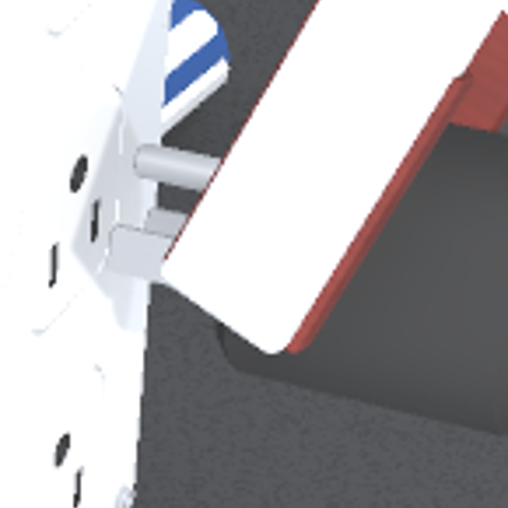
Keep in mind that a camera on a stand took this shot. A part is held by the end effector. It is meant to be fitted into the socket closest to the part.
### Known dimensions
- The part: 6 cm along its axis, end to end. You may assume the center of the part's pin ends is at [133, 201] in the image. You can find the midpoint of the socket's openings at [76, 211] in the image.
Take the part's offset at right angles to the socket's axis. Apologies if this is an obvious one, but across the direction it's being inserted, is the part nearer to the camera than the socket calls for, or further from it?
further
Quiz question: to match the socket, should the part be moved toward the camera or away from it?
Toward it
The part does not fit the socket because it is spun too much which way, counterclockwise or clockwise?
clockwise
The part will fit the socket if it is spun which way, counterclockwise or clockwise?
counterclockwise
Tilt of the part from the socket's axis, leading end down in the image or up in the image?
Down
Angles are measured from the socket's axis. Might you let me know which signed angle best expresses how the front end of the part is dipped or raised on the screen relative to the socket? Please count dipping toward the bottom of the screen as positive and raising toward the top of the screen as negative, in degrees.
+3°
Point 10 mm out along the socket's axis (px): [143, 231]
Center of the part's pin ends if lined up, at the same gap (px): [117, 223]
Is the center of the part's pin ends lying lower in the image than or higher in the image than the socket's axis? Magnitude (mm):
3.4 mm higher
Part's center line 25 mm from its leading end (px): [305, 240]
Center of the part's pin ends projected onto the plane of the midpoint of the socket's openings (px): [92, 189]
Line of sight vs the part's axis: 70°
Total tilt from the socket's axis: 3°
